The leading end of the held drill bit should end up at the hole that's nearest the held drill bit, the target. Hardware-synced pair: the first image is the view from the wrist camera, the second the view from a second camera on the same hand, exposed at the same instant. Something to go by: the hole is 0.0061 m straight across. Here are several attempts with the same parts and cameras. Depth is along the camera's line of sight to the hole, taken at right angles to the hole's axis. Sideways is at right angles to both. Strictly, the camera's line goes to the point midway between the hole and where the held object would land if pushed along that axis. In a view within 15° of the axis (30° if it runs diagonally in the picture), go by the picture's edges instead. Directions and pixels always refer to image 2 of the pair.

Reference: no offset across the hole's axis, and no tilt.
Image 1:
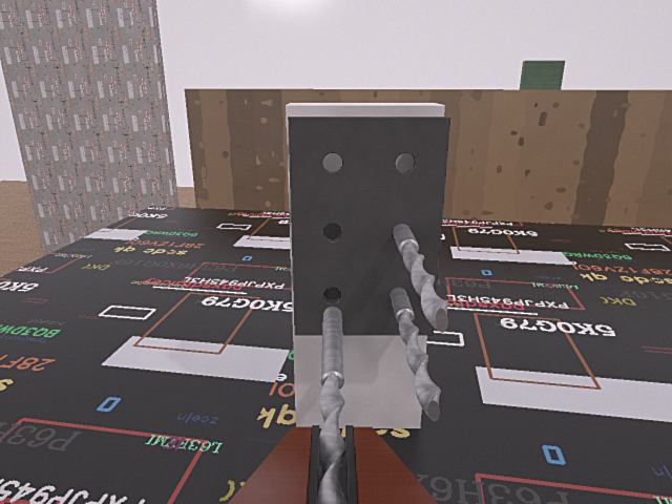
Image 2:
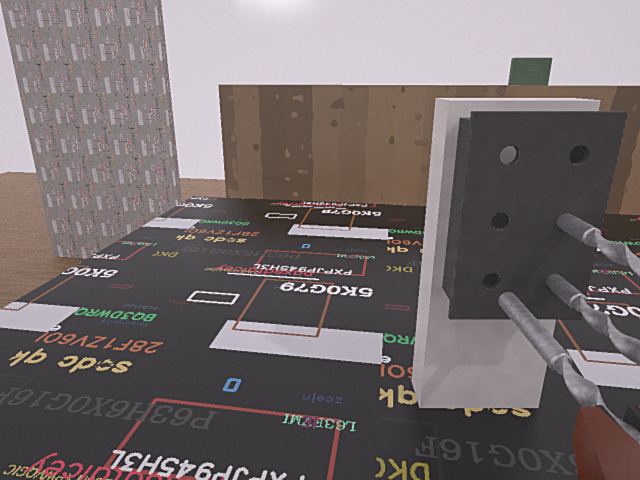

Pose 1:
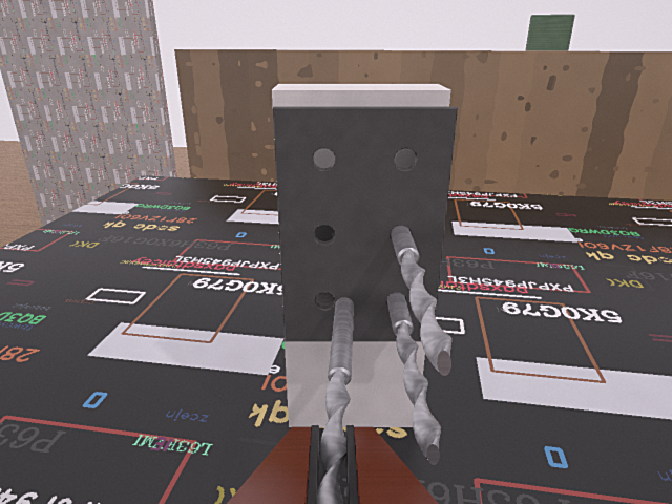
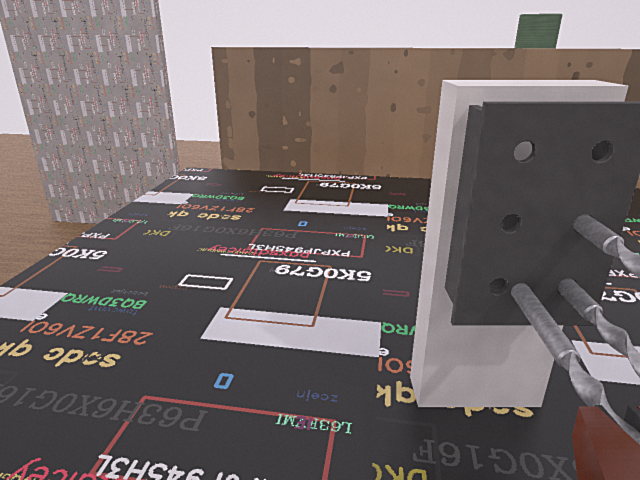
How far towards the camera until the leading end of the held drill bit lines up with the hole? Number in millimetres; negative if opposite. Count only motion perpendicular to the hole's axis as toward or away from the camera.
4

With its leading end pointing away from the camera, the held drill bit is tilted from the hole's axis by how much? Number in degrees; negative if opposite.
3

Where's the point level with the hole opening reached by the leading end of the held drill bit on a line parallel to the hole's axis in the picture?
(517, 287)

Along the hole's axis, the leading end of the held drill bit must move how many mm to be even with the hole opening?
2 mm
